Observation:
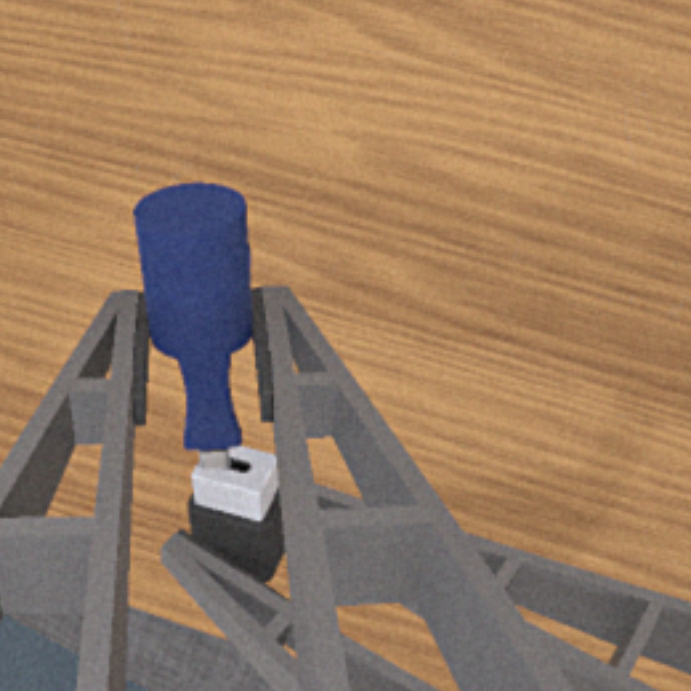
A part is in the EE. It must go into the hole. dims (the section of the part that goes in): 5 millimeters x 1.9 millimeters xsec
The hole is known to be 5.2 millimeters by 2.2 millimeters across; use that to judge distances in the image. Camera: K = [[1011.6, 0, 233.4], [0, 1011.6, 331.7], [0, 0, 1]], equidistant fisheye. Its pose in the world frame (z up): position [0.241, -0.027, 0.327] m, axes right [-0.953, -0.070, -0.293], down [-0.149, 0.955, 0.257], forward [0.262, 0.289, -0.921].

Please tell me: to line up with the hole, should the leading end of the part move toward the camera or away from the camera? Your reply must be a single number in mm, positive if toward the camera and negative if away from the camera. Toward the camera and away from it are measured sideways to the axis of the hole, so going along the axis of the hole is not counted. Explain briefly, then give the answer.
Tip at (215, 464), hole at (235, 464)
Gap along the axis ≈ 5.8 mm
Pushed straight in, it lands at (218, 488)
Its miss has a component of 22.3 px toward the camera
Scale that way ≈ 4.47 px/mm
Offset = 22.3 / 4.47 = 5.0 mm
=> -5.0
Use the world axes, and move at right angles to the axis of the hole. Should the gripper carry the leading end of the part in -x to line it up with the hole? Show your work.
Move right ≈ 3.2 mm, along [-0.93, -0.15, -0.33]
Move away from the camera ≈ 5.0 mm, along [0.37, -0.38, -0.85]
x: 3.2 × -0.93 + 5.0 × 0.37 = -1.1 mm
=> yes
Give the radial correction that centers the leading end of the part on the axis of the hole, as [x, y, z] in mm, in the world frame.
[-1.2, -2.4, -5.3]
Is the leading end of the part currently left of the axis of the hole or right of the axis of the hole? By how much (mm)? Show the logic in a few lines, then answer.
Tip at (215, 464), hole at (235, 464)
Gap along the axis ≈ 5.8 mm
Pushed straight in, it lands at (218, 488)
Its miss has a component of 19.3 px left
Scale that way ≈ 6.03 px/mm
Offset = 19.3 / 6.03 = 3.2 mm
=> left, 3.2 mm
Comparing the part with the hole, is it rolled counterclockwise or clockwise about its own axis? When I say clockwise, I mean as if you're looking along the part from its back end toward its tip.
counterclockwise
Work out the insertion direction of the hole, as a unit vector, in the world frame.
[0.00, 0.91, -0.41]
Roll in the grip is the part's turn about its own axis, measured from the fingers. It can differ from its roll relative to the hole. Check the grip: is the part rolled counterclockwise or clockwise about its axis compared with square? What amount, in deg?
Hard to tell from this view: probably between 16 degrees clockwise and 14 degrees counterclockwise. I'd look again from closer, or from another side.
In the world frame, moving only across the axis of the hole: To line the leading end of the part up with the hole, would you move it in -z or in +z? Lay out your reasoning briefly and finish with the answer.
Move right ≈ 3.2 mm, along [-0.93, -0.15, -0.33]
Move away from the camera ≈ 5.0 mm, along [0.37, -0.38, -0.85]
z: 3.2 × -0.33 + 5.0 × -0.85 = -5.3 mm
=> -z
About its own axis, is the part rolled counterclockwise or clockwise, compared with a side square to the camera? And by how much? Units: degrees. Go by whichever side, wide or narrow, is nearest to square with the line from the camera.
Unclear from this view: probably between 22 degrees clockwise and 7 degrees counterclockwise. A closer look or another angle would help.
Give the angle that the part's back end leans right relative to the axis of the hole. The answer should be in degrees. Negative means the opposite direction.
0
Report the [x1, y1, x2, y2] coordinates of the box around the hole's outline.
[220, 457, 250, 471]
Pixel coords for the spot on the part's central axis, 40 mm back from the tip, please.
(195, 262)
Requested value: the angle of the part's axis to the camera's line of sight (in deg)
43 degrees
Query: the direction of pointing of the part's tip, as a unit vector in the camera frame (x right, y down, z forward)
[0.06, 0.76, 0.64]
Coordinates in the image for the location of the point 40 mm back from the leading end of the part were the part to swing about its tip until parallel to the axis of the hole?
(195, 262)
